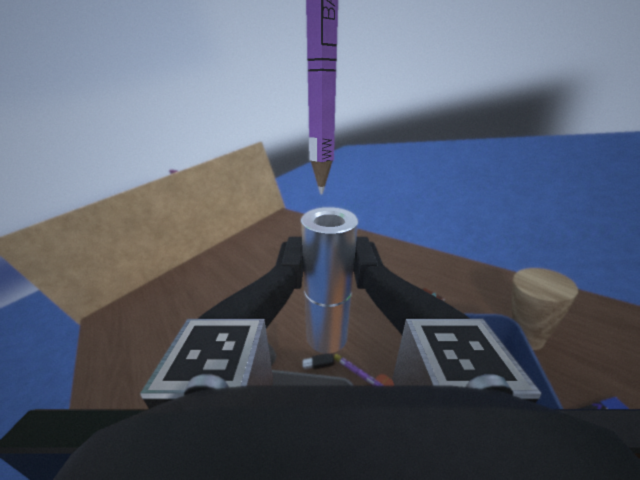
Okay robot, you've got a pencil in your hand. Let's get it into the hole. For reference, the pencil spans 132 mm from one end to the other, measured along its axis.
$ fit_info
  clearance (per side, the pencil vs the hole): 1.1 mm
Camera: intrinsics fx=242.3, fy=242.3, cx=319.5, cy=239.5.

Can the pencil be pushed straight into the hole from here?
Not yet. Move the pencil 2.9 mm right and 1.6 mm to the near side. Then slide it straight in.
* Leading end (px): (321, 193)
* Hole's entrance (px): (329, 218)
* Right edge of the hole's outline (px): (344, 218)
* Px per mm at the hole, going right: 2.8
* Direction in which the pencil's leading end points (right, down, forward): [0.00, 0.85, 0.52]
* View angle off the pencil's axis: 69°
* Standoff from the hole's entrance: 8.5 mm
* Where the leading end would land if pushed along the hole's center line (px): (321, 216)
